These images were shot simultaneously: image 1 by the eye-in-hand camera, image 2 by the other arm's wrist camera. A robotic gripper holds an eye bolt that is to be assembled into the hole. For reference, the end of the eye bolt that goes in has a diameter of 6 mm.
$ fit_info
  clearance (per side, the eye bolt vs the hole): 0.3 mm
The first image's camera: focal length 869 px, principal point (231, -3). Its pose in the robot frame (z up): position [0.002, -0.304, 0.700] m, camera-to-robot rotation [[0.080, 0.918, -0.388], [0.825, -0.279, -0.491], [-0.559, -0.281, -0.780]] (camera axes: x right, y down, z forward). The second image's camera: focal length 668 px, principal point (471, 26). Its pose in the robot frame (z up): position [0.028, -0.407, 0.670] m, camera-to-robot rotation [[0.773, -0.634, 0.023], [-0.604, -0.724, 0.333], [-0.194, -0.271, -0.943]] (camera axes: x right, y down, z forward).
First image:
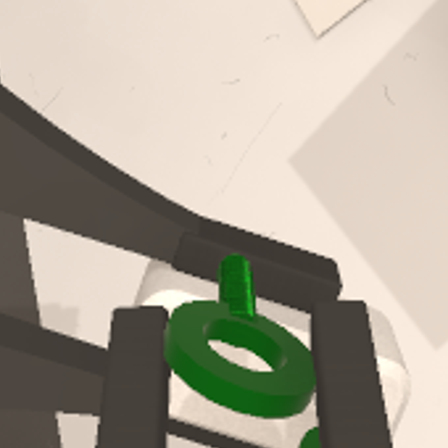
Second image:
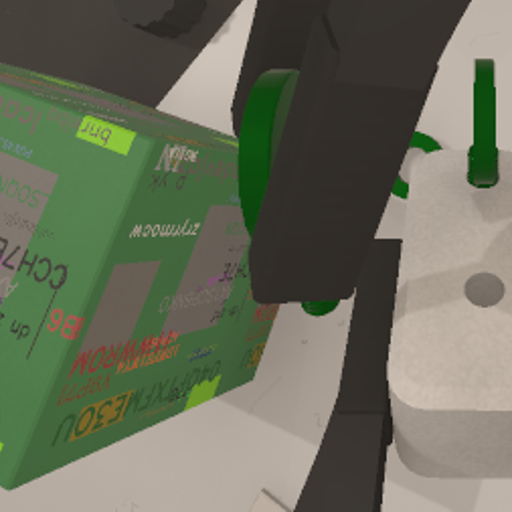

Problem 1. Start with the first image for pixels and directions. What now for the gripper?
Swing the eye bolt's back end 3 degrees away from the camera, pivoting on its tip. Move the eye bolt 3.1 mm left and 24.9 mm away from the camera. Then slide it straight in.
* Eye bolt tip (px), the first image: (234, 269)
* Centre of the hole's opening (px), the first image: (217, 386)
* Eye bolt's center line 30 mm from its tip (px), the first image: (240, 361)
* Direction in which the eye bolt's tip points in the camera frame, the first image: [-0.02, -0.11, 0.99]
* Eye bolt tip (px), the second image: (321, 299)
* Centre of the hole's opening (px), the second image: (484, 289)
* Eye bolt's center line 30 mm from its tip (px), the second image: (282, 148)
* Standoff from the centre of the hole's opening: 4.4 mm
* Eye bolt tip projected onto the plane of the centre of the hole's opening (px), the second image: (325, 318)
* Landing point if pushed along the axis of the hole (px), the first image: (234, 258)
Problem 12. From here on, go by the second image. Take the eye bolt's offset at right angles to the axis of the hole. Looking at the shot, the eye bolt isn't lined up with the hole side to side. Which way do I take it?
Right
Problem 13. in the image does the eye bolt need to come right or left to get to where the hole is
right
